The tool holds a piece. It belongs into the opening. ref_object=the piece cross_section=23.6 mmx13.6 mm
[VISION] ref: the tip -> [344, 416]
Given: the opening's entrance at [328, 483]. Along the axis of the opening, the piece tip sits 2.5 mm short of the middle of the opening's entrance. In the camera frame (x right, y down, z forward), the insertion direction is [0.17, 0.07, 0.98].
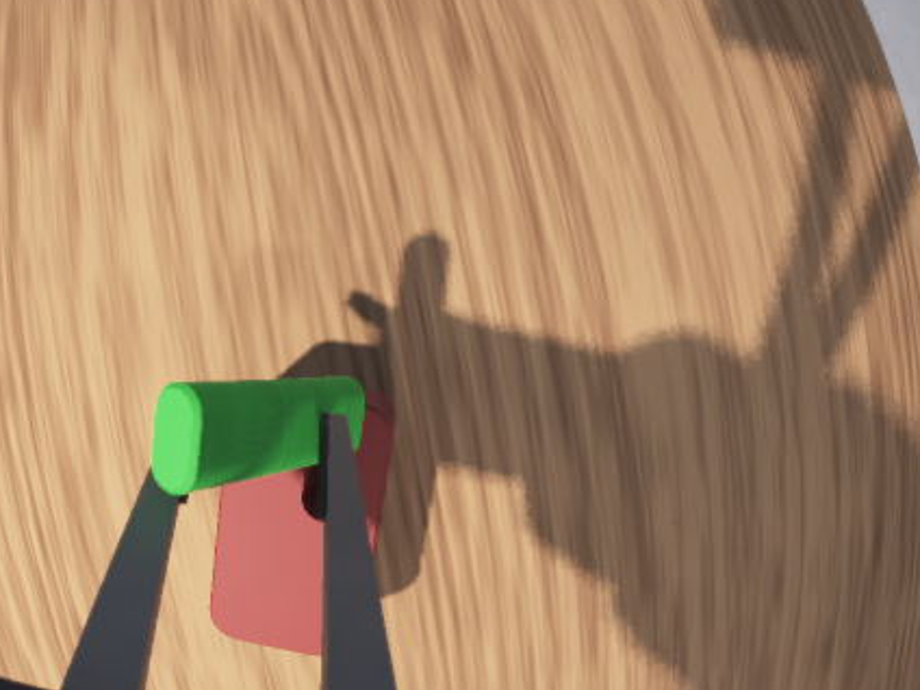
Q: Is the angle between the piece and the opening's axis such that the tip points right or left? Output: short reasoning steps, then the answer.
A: Tip at [344, 416]
50 mm back along its center line: [227, 432]
If it were straight, that would be at [315, 451]
The difference has a component of 92.1 px left
At about 4.52 px/mm, that's 92.1 / 4.52 = 20.4 mm
Its back end leans asin(20.4 / 50) = 24° that way, so its tip points right
=> Right
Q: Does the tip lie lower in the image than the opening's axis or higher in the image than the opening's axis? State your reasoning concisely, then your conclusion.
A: Tip at [344, 416], opening at [328, 483]
Gap along the axis ≈ 2.5 mm
Pushed straight in, it lands at [345, 415]
Its miss has a component of 69.1 px up in the image
Scale that way ≈ 3.3 px/mm
Offset = 69.1 / 3.3 = 20.9 mm
=> Higher
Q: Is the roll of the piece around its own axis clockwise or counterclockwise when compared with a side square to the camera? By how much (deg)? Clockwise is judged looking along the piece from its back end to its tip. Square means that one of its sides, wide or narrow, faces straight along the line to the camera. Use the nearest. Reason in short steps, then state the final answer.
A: Across its tip, its midline runs from [339, 451] to [348, 380]
Square to the camera, that would run from [349, 452] to [338, 380]
So it's rolled about 18° clockwise
=> 18° clockwise
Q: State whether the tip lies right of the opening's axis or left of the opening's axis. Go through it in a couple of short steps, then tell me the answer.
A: Tip at [344, 416], opening at [328, 483]
Gap along the axis ≈ 2.5 mm
Pushed straight in, it lands at [345, 415]
Its miss has a component of 16.9 px right
Scale that way ≈ 3.38 px/mm
Offset = 16.9 / 3.38 = 5.0 mm
=> Right
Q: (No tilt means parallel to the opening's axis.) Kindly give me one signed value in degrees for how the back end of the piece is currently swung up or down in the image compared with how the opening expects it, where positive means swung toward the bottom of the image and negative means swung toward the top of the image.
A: -3°
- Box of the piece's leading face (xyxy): [326, 380, 363, 452]
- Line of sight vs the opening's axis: 17°
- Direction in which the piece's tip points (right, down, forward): [0.56, 0.10, 0.82]
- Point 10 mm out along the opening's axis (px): [322, 492]
